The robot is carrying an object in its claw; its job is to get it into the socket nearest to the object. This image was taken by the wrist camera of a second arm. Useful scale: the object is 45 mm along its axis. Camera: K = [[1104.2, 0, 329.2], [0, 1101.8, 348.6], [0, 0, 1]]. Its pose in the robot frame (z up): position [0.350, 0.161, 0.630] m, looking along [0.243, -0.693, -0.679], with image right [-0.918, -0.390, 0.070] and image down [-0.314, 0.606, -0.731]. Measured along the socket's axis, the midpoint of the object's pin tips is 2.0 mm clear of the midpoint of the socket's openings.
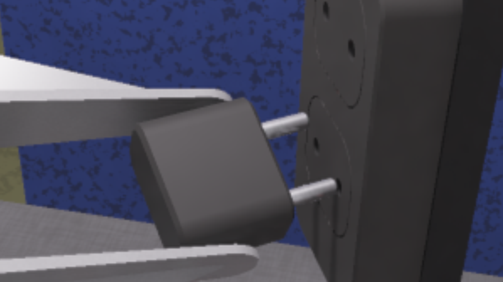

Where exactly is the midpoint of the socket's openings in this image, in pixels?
x=327, y=166
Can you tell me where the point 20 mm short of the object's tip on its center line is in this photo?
x=247, y=173
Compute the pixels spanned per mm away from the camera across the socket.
1.1
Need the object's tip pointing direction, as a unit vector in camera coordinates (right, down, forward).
[0.89, -0.31, 0.33]
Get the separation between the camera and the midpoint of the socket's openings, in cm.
28.7 cm
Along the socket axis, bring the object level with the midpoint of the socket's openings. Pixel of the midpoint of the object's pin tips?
x=327, y=152
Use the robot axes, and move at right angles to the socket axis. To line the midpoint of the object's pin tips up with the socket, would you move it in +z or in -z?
-z
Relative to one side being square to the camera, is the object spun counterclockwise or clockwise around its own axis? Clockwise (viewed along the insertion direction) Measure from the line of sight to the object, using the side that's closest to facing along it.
counterclockwise
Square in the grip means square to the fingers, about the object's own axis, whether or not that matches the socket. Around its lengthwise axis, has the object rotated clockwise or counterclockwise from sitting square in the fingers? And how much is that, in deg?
0 degrees
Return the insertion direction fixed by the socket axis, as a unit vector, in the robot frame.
[-0.76, -0.65, 0.00]
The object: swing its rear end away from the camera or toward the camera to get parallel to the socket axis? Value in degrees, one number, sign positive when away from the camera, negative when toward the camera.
5
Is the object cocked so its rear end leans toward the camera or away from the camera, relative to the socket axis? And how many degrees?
toward, 5 degrees
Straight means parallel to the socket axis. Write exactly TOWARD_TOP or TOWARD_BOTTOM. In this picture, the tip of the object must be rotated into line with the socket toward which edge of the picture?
TOWARD_BOTTOM
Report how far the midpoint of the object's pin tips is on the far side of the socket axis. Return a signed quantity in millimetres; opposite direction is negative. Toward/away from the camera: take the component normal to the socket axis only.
-2.0
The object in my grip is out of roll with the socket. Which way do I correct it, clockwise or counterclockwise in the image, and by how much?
Counterclockwise, by 31°.
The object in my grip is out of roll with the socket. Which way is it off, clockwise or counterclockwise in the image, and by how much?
Clockwise, by 31°.
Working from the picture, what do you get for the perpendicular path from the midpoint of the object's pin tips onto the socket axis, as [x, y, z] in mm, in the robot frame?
[-0.3, 0.3, -4.1]
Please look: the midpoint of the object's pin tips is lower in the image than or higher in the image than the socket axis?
higher
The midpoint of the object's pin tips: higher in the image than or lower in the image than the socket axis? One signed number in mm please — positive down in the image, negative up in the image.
-3.6
